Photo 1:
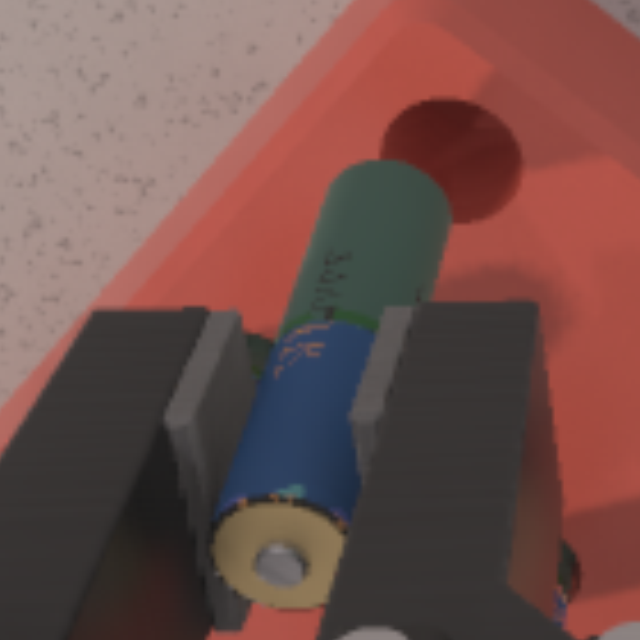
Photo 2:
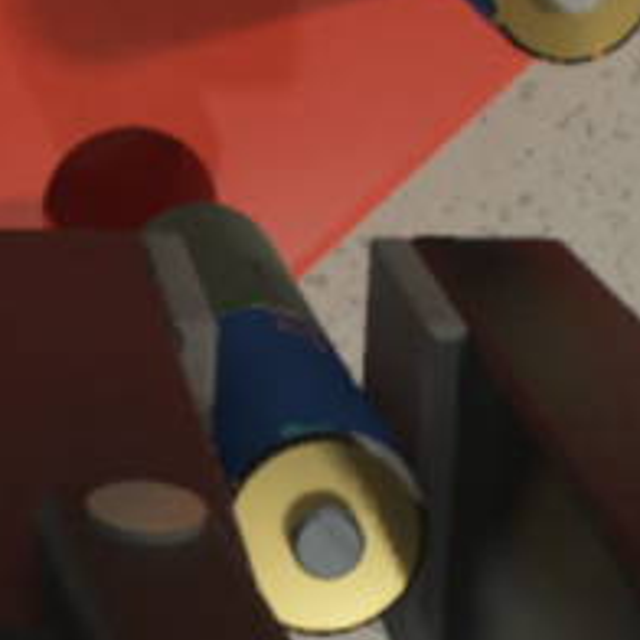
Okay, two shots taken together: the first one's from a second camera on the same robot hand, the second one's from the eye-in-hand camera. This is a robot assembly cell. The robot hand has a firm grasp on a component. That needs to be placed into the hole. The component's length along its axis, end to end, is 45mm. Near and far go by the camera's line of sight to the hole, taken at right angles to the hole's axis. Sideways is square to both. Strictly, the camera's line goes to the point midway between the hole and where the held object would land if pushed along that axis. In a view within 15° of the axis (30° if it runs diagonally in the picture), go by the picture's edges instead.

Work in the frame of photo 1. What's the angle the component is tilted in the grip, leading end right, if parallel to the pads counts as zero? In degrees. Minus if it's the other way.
0
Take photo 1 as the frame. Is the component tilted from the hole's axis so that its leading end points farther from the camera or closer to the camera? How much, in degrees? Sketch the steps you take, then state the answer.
If it were straight, the component would be seen about 31° from end-on
It's seen about 34° from end-on
Its rear end leans 34 - 31 = 3° farther from the camera, so its leading end points closer to the camera
=> closer, 3°
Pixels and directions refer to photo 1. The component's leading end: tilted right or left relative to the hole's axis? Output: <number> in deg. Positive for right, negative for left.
-1
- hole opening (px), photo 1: x=451, y=161
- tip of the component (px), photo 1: x=388, y=210
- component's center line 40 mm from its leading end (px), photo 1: x=295, y=519
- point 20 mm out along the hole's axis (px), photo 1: x=413, y=280
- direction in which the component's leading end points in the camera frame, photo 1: [-0.01, -0.61, 0.80]
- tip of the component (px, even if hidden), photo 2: x=200, y=278
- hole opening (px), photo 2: x=130, y=212
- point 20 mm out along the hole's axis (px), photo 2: x=166, y=313
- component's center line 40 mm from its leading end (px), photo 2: x=309, y=505
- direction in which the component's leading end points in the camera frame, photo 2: [-0.04, -0.10, 0.99]
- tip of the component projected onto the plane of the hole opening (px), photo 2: x=179, y=228
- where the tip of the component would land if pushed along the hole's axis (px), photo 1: x=409, y=151
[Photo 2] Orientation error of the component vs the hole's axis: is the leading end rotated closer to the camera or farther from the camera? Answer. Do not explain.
farther
